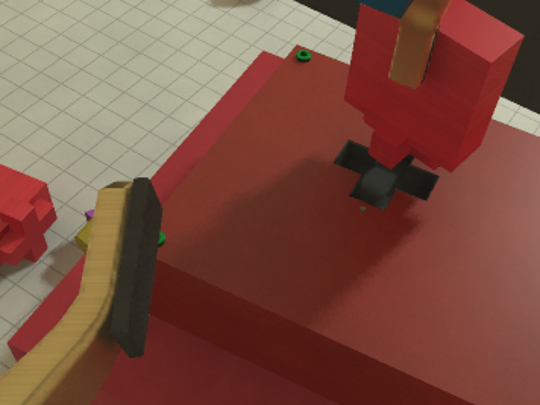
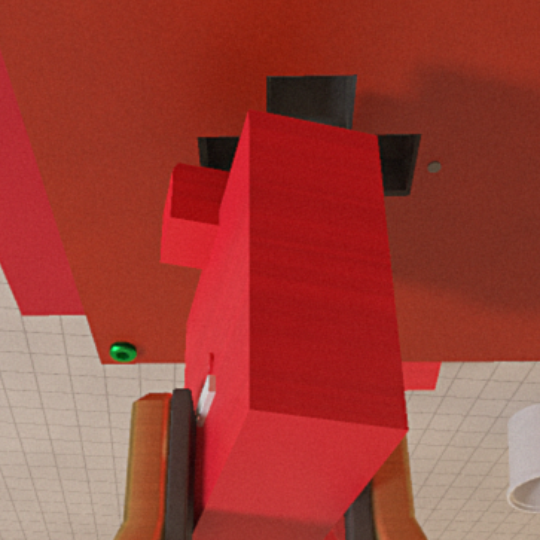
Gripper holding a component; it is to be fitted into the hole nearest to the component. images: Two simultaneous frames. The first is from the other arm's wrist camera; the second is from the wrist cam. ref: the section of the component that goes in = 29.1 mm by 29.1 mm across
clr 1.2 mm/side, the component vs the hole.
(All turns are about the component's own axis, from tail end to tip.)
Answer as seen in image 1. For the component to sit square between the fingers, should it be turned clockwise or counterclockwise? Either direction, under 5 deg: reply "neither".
counterclockwise

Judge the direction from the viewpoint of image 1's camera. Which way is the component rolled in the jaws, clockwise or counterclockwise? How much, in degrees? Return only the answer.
15 deg clockwise

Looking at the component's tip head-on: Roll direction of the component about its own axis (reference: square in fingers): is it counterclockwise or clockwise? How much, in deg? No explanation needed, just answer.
15 deg counterclockwise

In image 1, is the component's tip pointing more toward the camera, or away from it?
away

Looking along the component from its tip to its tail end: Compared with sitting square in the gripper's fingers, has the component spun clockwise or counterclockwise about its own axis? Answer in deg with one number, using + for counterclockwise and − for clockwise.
+15
